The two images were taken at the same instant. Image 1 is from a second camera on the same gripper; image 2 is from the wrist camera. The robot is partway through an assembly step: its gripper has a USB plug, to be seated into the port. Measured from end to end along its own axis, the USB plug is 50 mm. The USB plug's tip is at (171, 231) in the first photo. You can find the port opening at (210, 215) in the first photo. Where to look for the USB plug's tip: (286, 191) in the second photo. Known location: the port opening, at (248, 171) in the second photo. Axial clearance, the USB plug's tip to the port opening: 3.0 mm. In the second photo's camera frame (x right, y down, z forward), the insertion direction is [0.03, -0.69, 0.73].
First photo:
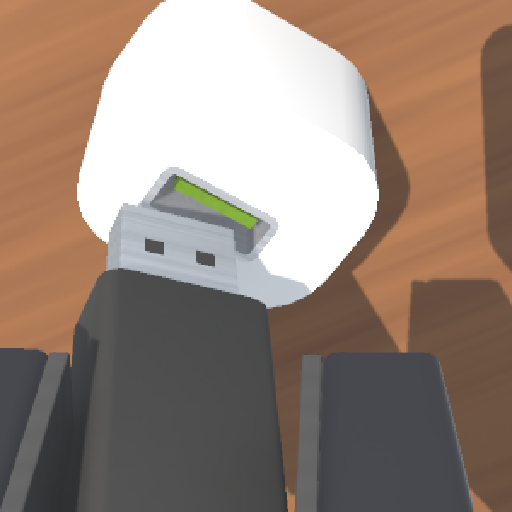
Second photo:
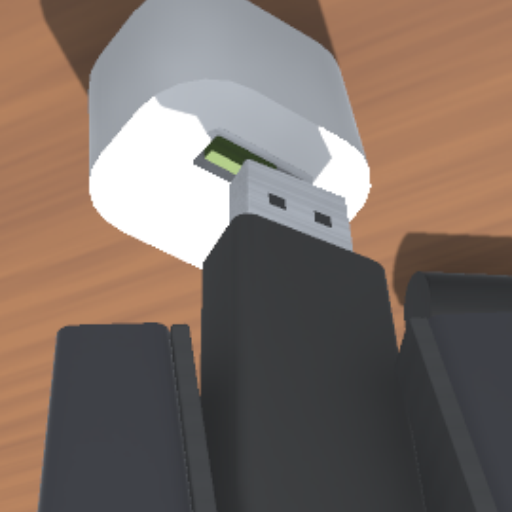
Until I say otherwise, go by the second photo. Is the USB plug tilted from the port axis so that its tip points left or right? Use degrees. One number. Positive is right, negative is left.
4
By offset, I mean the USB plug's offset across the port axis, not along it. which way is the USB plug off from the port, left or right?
right
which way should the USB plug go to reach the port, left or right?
left
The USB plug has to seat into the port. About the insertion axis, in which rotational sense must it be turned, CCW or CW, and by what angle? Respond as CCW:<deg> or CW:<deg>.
CW:11
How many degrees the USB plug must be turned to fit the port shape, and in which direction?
11° clockwise
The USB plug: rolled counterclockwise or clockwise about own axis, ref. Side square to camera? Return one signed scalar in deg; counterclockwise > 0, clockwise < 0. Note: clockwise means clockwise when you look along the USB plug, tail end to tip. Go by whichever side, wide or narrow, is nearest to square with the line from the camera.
-32
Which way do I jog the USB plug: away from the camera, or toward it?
toward
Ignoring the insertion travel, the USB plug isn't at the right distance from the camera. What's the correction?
Bring it closer to the camera.
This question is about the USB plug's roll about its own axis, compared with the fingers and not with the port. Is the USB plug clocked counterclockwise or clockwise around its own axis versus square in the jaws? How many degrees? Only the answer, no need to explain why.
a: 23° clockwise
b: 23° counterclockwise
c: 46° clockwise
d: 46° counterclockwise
a
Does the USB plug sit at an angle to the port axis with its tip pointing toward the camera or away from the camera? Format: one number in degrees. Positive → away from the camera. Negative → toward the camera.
4
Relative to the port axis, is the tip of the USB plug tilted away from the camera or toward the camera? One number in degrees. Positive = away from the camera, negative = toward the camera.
4
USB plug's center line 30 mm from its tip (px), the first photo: (173, 480)
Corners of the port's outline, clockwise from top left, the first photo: (173, 172), (272, 225), (247, 256), (148, 205)
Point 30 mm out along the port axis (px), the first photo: (188, 439)
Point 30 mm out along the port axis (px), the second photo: (285, 388)
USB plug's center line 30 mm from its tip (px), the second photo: (302, 403)
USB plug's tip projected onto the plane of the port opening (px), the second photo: (283, 173)
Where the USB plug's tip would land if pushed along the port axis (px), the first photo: (174, 213)
